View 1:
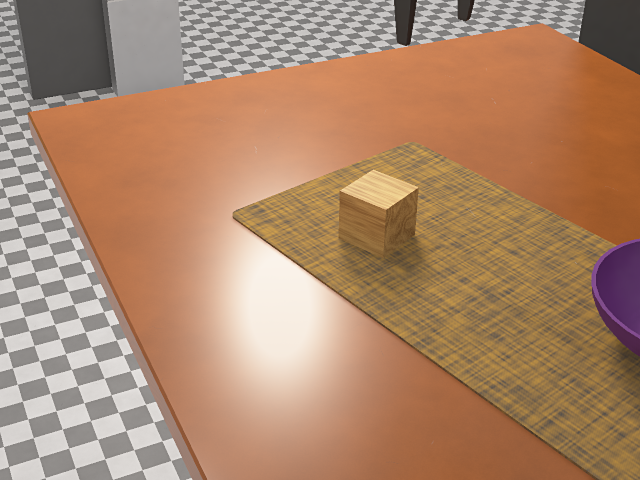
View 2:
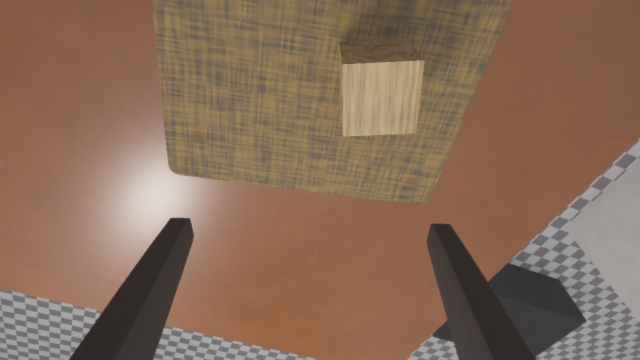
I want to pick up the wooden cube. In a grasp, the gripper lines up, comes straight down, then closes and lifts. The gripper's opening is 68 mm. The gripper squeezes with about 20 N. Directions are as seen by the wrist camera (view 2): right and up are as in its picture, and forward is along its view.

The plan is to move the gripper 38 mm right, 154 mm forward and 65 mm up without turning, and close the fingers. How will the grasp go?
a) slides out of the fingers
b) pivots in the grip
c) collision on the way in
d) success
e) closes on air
d

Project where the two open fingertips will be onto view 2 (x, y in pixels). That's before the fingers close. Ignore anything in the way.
(322, 107) and (418, 110)

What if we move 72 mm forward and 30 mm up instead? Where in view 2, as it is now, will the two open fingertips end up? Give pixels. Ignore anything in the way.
(244, 146) and (384, 150)
